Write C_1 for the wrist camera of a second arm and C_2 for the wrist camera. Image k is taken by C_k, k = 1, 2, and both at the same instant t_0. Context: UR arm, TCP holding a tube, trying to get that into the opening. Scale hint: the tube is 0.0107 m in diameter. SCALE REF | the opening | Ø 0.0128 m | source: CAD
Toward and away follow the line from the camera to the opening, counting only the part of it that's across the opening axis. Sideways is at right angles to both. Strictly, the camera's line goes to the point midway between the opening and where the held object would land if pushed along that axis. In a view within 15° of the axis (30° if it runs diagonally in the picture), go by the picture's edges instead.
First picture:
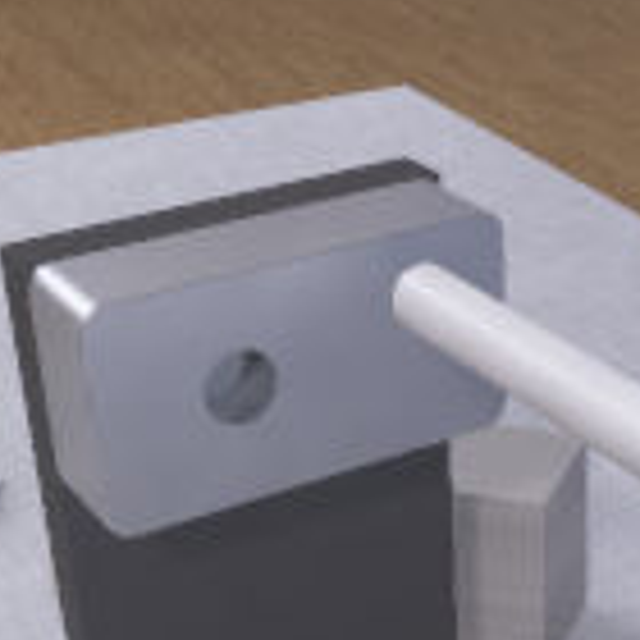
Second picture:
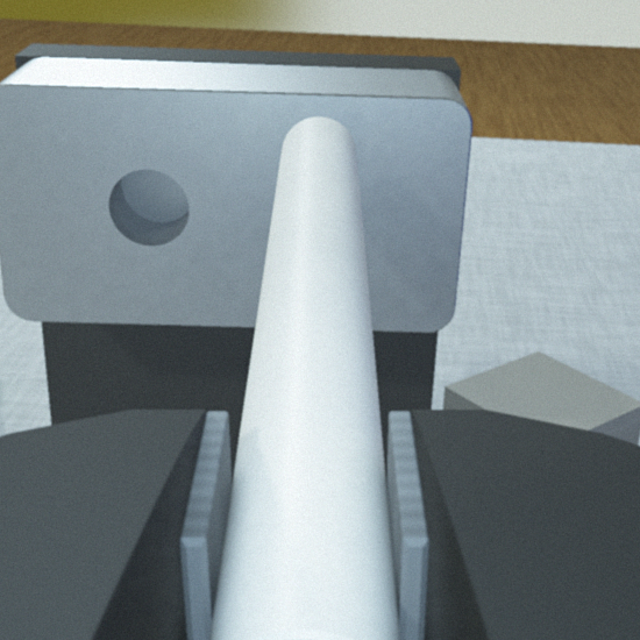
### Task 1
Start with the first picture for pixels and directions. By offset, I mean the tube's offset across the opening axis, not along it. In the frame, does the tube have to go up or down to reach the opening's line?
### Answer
It has to go down in the frame.

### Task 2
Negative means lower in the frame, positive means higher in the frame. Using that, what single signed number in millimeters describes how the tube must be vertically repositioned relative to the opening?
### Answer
-28.2 mm

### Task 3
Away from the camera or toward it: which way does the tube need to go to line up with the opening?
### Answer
toward

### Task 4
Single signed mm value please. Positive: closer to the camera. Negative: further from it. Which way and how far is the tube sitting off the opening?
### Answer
-9.8
